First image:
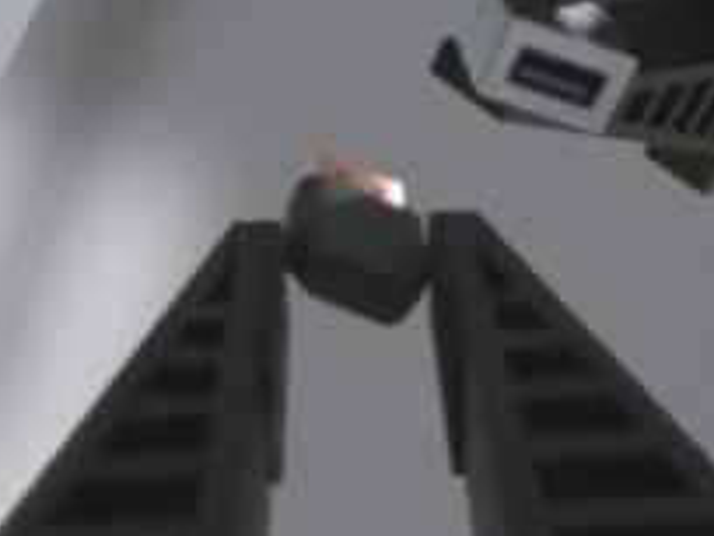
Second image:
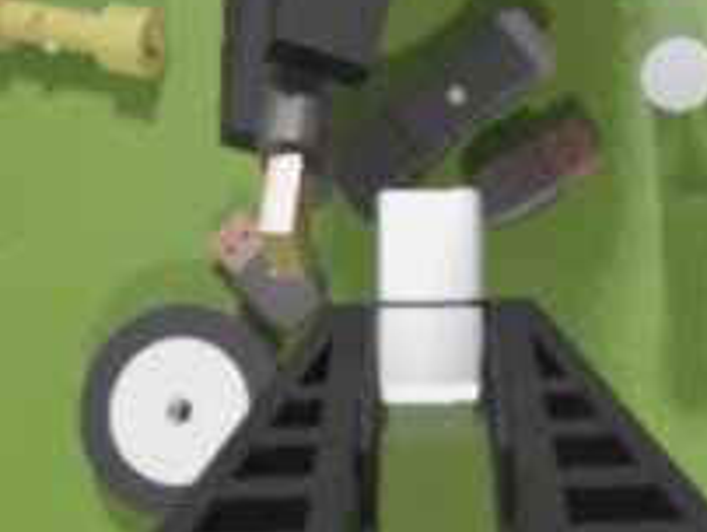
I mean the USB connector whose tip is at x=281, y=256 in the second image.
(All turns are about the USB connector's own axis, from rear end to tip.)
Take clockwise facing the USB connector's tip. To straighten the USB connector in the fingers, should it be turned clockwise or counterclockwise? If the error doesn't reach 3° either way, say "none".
clockwise

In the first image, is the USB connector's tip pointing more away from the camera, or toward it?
away

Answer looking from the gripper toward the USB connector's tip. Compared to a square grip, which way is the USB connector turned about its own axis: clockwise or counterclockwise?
clockwise

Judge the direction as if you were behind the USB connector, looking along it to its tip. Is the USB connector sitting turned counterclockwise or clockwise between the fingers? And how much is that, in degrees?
clockwise, 27°
